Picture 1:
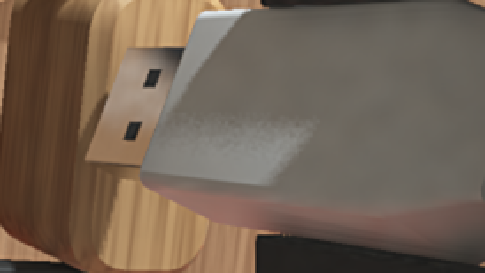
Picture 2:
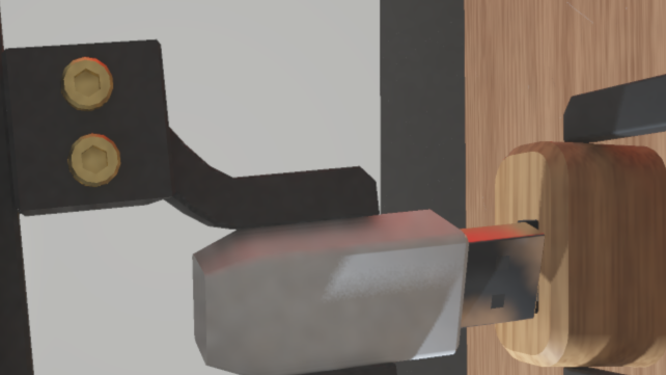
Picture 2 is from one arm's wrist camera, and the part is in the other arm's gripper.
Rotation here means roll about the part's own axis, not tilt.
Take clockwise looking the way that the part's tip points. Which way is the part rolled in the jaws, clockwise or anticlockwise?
Clockwise

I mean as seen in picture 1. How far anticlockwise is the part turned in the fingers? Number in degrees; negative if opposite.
-22

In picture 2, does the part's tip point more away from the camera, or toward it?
Away

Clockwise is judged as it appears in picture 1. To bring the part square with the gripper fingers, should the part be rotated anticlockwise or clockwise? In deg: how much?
Anticlockwise, 22°

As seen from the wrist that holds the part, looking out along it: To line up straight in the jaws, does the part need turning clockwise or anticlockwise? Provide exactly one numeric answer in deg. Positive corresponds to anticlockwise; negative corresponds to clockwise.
22
